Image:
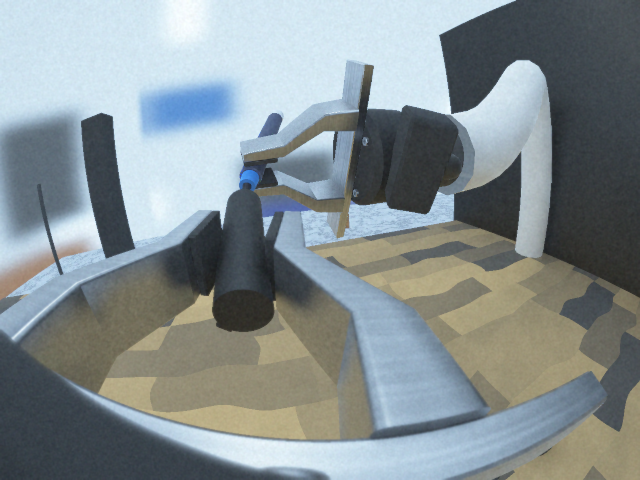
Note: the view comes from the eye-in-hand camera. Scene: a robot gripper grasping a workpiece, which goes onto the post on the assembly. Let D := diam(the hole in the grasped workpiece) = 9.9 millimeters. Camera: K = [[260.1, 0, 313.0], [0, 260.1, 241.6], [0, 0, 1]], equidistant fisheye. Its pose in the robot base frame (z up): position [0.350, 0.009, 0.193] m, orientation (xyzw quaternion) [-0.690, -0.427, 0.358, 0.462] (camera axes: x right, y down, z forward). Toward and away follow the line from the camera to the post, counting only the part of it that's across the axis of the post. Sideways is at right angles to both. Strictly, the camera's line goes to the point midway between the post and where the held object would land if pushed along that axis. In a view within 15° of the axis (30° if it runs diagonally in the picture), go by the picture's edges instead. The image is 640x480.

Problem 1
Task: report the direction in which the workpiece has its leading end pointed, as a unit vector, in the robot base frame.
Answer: [-0.95, 0.18, 0.26]
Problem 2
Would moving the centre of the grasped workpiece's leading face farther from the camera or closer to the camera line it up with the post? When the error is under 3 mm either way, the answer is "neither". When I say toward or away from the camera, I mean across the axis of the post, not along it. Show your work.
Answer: Leading end at (244, 204), post at (244, 192)
Gap along the axis ≈ 23.2 mm
Pushed straight on, it lands at (255, 173)
Its miss has a component of 21.6 px closer to the camera
Scale that way ≈ 1.78 px/mm
Offset = 21.6 / 1.78 = 12.1 mm
Answer: Farther
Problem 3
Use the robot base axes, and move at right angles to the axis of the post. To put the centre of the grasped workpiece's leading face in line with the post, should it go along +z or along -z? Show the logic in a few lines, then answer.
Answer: Move right ≈ -1.5 mm, along [0.15, 0.86, -0.48]
Move farther from the camera ≈ 12.2 mm, along [-0.58, -0.32, -0.75]
z: -1.5 × -0.48 + 12.2 × -0.75 = -8.4 mm
Answer: -z
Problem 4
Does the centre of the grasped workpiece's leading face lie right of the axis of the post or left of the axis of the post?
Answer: Right
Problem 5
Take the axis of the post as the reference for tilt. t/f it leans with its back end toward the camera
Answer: true
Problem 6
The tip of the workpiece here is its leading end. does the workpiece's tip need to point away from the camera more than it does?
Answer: no
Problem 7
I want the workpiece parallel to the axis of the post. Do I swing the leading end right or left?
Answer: Right
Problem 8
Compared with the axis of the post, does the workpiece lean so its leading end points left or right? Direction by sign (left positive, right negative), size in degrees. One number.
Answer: +7
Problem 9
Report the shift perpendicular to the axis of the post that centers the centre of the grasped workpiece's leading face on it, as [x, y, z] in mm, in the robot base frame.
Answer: [-7.3, -5.2, -8.4]
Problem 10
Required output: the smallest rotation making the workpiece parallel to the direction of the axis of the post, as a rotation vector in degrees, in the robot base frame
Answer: [-1, 13, -13]
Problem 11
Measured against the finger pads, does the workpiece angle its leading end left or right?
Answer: Left
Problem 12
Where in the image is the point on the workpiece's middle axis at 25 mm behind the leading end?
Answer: (242, 239)
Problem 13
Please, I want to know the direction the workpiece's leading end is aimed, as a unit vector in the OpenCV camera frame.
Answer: [-0.22, -0.53, 0.82]
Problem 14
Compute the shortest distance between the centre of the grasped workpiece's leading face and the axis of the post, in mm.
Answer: 12.3
